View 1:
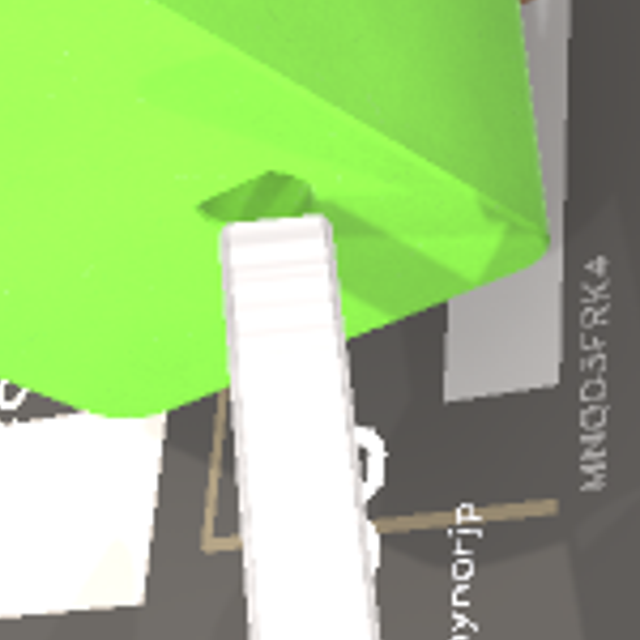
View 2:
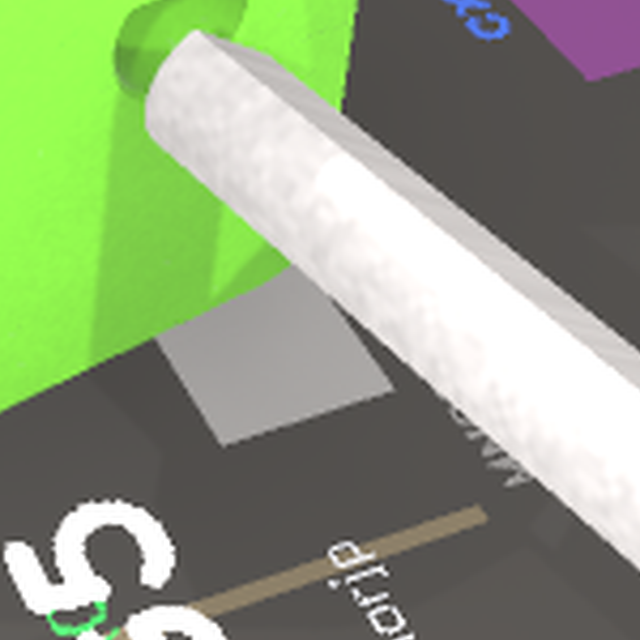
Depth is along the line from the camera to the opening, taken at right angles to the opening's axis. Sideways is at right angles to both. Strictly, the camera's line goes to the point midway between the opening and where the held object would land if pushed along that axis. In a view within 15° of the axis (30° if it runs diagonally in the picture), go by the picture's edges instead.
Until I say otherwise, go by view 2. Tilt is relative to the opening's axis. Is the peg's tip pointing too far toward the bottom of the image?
Yes
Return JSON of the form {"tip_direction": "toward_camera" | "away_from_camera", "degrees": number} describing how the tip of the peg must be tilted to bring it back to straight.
{"tip_direction": "away_from_camera", "degrees": 2}
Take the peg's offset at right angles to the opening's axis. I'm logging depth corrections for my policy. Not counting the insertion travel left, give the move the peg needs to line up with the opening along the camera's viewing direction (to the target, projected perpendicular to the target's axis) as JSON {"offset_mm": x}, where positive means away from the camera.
{"offset_mm": -2.4}
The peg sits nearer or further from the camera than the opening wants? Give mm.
Further, 2.4 mm.
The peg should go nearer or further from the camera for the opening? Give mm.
Nearer, 2.4 mm.
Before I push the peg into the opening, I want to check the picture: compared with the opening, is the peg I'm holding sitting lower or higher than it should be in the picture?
lower
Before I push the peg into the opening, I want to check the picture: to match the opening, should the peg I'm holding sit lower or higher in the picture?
higher
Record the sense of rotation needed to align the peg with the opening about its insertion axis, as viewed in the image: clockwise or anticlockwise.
anticlockwise
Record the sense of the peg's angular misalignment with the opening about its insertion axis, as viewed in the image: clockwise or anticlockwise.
clockwise
